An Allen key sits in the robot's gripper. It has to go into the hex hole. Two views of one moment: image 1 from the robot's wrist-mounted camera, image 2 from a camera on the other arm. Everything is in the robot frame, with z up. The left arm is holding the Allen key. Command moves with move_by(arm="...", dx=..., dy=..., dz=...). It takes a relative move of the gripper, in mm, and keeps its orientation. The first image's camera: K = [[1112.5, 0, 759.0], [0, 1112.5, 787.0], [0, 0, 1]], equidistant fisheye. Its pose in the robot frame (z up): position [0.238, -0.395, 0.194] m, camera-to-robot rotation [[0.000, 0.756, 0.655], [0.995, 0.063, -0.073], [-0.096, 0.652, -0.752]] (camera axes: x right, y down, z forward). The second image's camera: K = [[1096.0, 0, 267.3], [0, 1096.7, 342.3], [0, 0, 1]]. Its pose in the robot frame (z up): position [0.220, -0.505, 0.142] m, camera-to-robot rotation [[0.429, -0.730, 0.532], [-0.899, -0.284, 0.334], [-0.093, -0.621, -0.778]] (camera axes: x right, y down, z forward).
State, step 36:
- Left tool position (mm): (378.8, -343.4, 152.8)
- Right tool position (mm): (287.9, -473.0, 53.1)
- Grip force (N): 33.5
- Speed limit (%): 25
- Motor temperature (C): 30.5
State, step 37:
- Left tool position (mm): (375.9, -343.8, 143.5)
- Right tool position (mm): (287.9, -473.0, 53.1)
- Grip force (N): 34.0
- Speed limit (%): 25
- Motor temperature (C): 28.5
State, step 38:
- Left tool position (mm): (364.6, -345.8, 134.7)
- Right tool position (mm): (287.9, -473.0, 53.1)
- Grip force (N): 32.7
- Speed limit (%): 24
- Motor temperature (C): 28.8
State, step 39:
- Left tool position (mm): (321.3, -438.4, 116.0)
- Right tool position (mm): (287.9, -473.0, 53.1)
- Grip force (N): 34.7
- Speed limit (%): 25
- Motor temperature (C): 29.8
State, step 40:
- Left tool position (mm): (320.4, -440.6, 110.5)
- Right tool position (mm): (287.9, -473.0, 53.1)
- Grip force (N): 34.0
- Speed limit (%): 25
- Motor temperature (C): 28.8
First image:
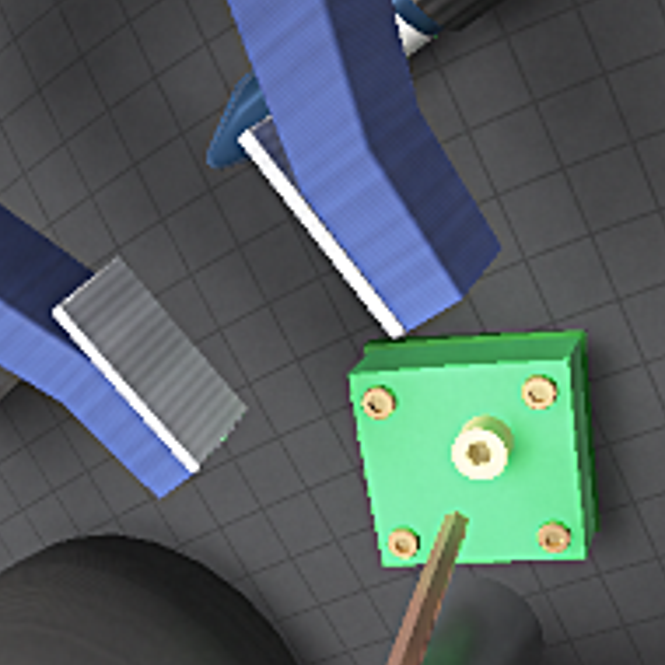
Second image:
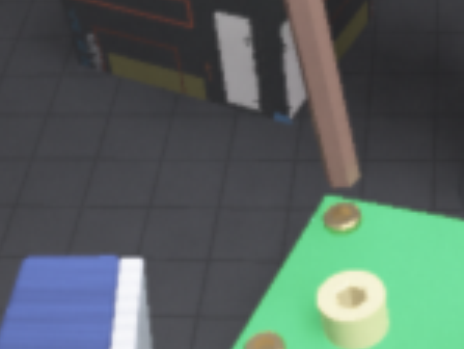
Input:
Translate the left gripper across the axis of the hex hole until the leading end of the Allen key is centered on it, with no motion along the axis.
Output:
move_by(arm="left", dx=-3.5, dy=0.0, dz=0.0)
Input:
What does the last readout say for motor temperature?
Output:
28.8 C
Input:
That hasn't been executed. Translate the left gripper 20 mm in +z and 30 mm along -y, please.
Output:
move_by(arm="left", dx=0.0, dy=-30.0, dz=20.0)
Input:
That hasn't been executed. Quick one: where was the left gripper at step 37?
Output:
(375.9, -343.8, 143.5)
